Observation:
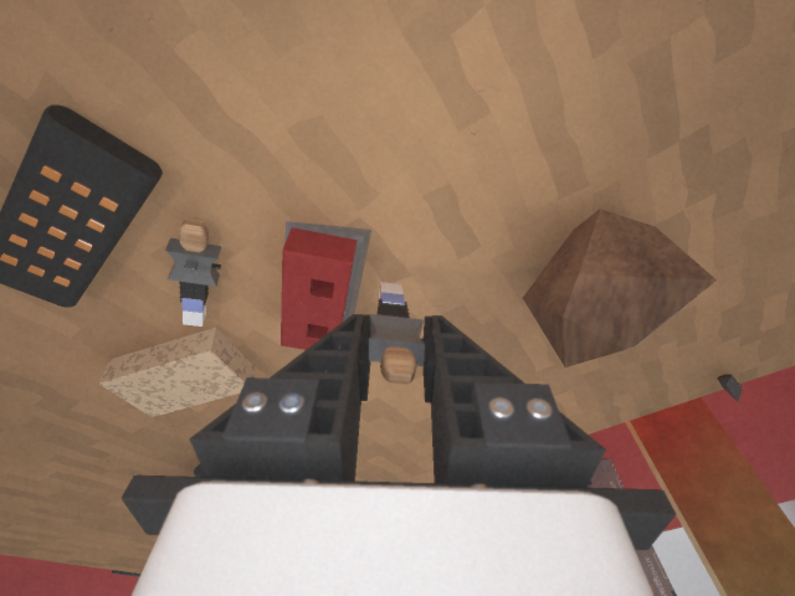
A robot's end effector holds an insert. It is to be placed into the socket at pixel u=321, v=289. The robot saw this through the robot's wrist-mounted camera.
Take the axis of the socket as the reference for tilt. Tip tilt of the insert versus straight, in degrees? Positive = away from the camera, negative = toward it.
+18°

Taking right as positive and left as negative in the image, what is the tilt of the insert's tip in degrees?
-3°

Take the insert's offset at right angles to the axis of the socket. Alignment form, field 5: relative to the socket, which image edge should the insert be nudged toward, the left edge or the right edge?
Left edge

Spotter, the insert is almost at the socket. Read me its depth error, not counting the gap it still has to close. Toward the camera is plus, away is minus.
+6.6 mm

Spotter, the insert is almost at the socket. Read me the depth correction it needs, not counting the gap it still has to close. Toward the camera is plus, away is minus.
-6.6 mm

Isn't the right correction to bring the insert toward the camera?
No

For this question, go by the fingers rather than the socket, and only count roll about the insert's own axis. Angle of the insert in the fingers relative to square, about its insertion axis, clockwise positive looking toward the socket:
+8°

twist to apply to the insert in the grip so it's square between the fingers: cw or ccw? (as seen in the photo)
ccw

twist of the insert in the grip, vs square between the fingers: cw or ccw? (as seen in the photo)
cw
